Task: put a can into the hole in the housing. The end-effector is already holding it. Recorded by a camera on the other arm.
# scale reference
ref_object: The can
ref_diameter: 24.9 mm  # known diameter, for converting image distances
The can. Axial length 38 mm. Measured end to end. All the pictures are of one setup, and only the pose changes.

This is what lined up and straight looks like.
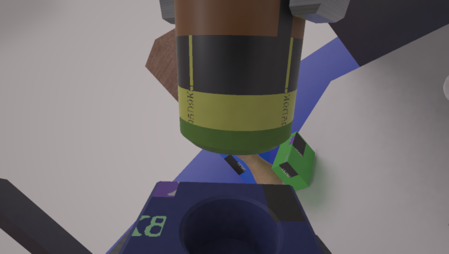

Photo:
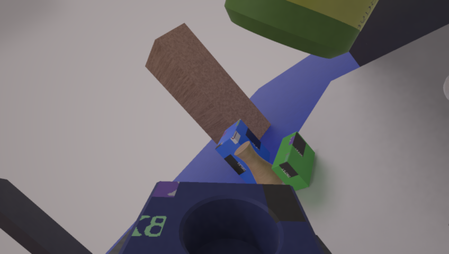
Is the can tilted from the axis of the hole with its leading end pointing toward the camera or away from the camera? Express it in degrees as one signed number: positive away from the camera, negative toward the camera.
+9

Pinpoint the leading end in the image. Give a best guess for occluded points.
[280, 38]

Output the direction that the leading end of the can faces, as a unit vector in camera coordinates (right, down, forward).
[-0.30, 0.82, 0.48]

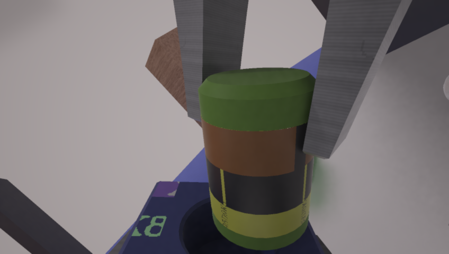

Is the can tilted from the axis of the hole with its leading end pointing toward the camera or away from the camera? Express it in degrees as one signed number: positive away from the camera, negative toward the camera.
+4

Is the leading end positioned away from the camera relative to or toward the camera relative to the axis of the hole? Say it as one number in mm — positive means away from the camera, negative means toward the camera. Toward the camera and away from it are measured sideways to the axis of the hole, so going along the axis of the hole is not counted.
+2.0

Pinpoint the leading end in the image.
[259, 215]

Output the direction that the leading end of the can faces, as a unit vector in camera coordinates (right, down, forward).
[0.07, 0.93, 0.37]

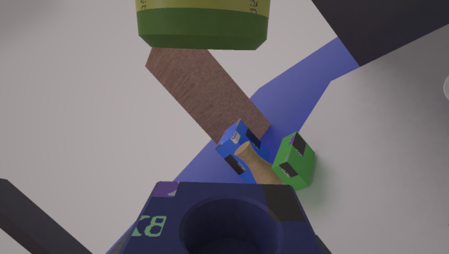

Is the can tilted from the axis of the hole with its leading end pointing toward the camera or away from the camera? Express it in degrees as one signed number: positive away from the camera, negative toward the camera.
+1

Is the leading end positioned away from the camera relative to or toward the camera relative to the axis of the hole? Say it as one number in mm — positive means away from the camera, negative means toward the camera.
-0.1

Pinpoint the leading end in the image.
[204, 48]

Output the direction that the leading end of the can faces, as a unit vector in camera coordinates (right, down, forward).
[-0.03, 0.94, 0.34]

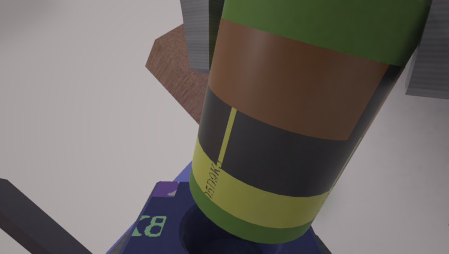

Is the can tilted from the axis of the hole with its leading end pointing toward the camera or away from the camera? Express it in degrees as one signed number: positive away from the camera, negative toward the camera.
+7

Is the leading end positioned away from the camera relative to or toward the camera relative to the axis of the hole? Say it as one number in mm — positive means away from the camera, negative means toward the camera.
-9.7

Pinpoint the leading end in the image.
[248, 193]

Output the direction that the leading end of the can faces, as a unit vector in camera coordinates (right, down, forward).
[-0.23, 0.87, 0.45]

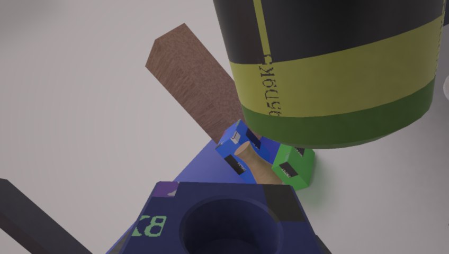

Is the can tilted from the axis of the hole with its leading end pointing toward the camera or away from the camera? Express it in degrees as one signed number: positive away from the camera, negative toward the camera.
+11

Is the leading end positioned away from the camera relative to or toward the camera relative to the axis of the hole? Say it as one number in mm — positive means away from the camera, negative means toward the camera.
-11.1

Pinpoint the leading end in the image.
[324, 111]

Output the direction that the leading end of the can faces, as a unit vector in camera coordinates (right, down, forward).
[0.27, 0.86, 0.43]

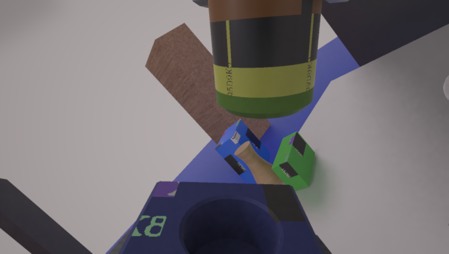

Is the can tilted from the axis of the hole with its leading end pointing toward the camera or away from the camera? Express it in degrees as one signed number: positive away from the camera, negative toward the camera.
+6

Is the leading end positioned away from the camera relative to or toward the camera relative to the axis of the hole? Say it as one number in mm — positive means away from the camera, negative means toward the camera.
+11.6

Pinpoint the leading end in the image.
[263, 104]

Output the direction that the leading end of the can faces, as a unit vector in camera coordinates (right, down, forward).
[0.07, 0.91, 0.40]

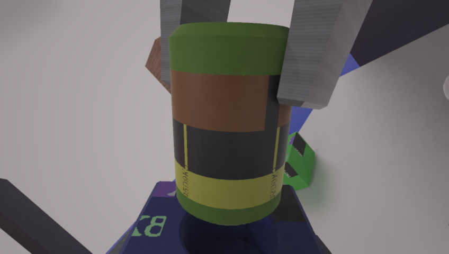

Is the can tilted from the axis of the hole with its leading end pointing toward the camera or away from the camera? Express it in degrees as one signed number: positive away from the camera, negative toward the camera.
0

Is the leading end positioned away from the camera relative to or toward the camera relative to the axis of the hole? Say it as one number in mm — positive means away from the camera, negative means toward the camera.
-1.9

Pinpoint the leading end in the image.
[228, 194]

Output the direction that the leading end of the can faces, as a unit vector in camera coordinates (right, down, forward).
[-0.03, 0.95, 0.32]
